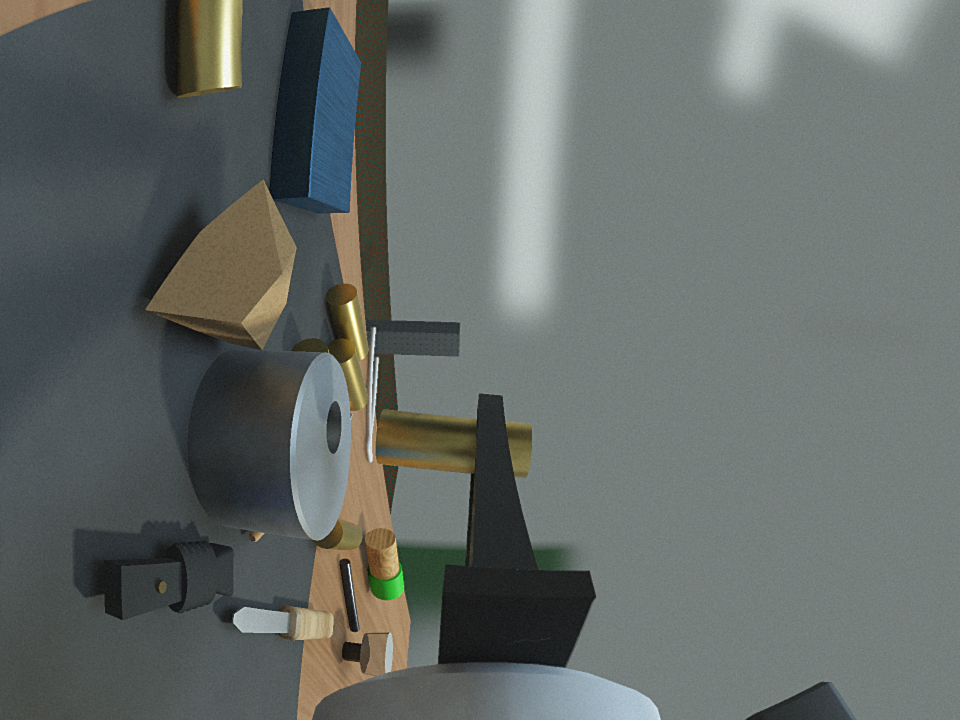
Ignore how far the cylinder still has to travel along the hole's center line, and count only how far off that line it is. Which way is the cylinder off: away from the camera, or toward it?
toward

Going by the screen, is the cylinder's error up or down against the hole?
The error is down on the screen.

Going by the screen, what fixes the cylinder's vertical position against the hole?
Bring it higher

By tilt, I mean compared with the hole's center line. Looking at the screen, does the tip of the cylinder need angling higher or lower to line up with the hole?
Lower
